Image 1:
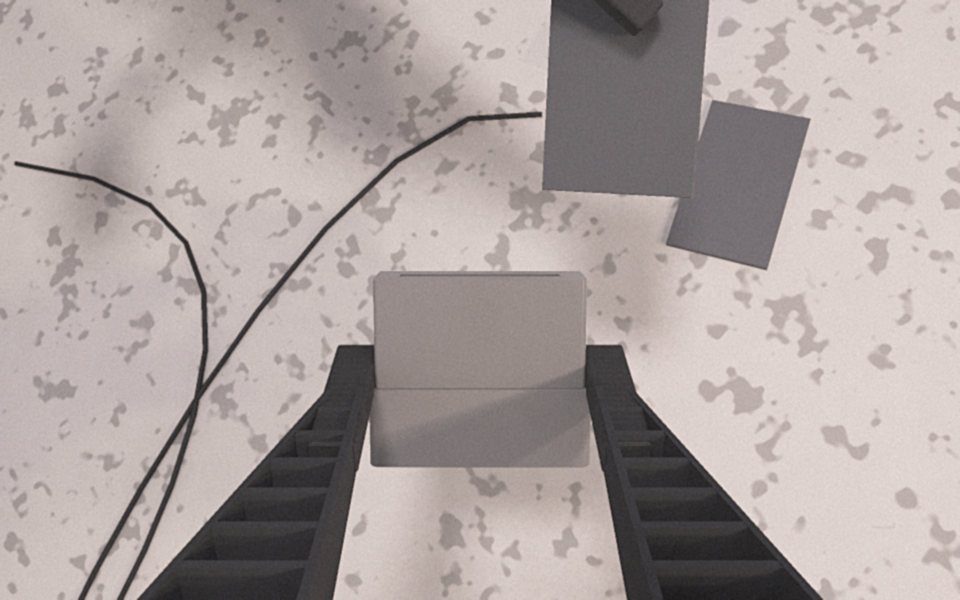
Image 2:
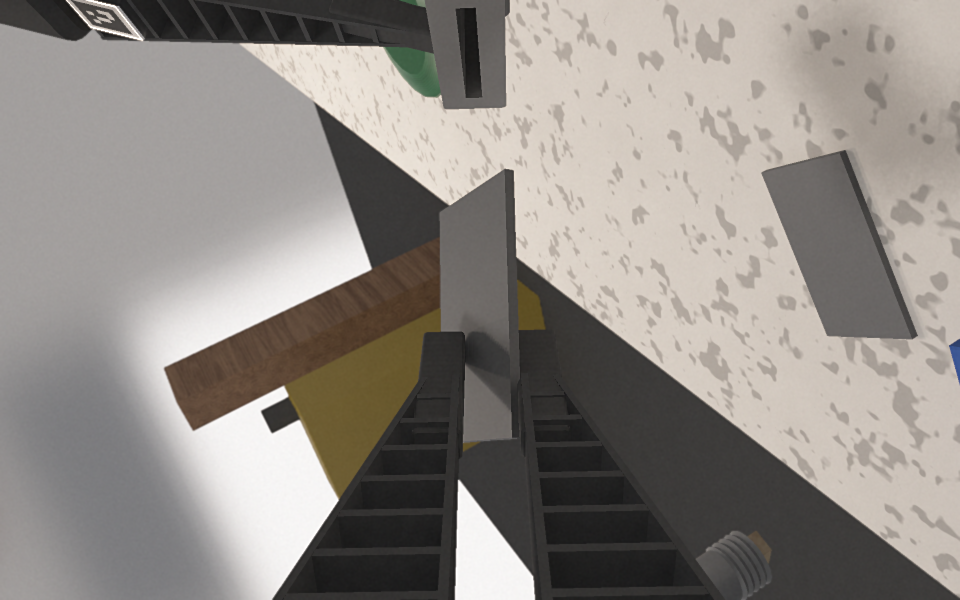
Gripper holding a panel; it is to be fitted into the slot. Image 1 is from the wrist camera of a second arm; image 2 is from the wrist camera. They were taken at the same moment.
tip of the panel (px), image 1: x=615, y=193
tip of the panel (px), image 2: x=474, y=192
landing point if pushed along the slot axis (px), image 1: x=612, y=275
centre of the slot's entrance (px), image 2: x=470, y=57
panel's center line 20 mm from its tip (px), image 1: x=620, y=102
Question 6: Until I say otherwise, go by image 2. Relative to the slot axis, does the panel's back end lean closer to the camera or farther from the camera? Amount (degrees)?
2° farther
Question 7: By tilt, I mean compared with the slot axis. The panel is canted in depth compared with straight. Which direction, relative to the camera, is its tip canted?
Toward the camera
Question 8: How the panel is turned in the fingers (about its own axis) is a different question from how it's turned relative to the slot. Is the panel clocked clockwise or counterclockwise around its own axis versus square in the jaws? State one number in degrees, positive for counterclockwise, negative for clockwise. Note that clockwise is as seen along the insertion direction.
-28
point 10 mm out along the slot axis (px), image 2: x=470, y=101
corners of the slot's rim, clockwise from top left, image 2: x=455, y=8, x=475, y=7, x=482, y=97, x=465, y=98
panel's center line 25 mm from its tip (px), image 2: x=476, y=294
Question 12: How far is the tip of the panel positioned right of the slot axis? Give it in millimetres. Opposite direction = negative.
0.4
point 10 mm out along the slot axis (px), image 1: x=479, y=231
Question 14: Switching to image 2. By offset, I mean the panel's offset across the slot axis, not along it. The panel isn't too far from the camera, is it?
Yes, it is.
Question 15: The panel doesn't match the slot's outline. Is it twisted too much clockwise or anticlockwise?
clockwise
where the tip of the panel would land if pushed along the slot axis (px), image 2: x=472, y=120
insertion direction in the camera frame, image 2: [-0.02, -0.97, 0.23]
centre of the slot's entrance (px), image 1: x=479, y=275
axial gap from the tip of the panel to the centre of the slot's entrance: 18.5 mm
